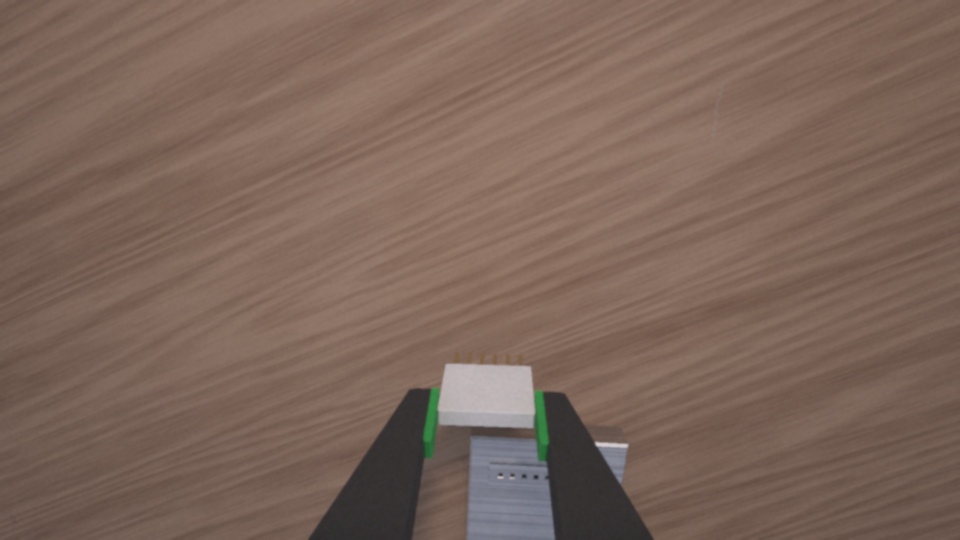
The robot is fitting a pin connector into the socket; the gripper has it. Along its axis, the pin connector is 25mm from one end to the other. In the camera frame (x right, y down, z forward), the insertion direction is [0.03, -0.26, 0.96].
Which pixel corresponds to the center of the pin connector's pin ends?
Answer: (488, 355)

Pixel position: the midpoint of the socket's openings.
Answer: (530, 477)

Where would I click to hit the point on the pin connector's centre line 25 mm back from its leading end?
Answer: (486, 418)

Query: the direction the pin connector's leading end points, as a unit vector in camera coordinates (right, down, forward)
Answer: [0.04, -0.41, 0.91]

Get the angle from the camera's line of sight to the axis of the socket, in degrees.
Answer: 39°

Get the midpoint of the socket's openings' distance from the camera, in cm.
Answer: 15.3 cm

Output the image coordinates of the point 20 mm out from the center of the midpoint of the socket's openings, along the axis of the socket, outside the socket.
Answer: (536, 530)

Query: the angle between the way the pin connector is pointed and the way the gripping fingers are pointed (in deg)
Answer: 4°

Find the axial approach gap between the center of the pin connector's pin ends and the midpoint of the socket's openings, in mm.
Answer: 0 mm

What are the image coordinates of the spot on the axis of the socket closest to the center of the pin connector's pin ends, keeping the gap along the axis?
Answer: (530, 477)

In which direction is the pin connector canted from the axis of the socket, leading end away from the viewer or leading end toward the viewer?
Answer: toward

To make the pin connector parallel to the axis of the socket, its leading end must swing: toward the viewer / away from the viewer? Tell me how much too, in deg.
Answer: away, 9°

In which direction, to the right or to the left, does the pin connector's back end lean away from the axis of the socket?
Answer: left

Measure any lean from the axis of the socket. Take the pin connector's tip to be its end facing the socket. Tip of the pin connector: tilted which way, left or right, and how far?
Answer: 2° to the right

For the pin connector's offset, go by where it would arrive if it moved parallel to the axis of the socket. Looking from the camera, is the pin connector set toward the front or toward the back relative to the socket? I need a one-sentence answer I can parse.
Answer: It is set toward the front.

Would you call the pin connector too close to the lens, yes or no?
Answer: Yes

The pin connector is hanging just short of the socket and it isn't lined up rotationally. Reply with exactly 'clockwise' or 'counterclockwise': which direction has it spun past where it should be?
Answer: counterclockwise
